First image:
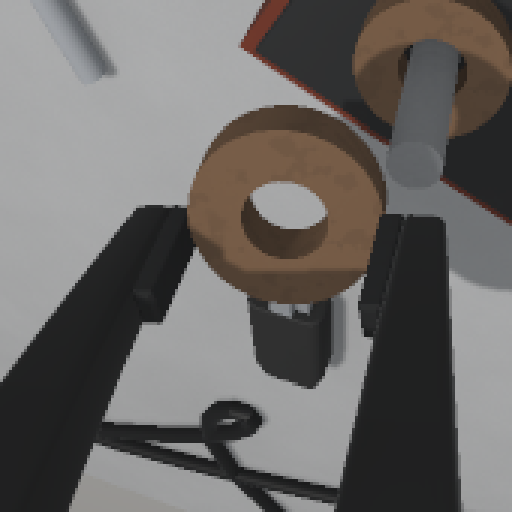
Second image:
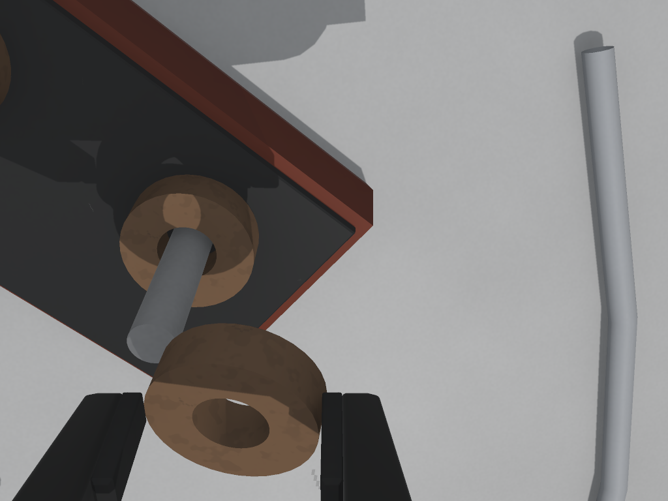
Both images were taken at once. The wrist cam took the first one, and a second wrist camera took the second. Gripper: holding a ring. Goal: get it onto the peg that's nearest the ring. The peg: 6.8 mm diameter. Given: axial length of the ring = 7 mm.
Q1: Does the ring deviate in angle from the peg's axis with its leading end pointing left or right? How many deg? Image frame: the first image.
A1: 3° left
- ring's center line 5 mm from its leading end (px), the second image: [234, 412]
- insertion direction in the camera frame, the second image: [0.04, -0.54, 0.84]
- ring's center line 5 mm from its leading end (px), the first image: [286, 213]
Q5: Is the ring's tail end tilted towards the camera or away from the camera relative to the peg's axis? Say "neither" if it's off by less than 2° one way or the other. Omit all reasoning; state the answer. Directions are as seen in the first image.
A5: towards
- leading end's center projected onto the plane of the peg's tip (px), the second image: [250, 350]
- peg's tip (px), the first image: [414, 165]
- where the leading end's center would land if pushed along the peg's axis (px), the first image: [302, 161]
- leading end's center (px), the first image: [291, 192]
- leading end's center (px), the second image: [243, 381]
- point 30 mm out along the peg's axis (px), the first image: [382, 341]
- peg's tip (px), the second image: [151, 344]
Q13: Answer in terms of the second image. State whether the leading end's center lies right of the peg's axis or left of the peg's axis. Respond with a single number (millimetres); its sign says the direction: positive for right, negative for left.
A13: 13
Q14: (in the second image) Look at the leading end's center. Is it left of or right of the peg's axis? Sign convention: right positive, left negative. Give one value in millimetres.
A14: 13
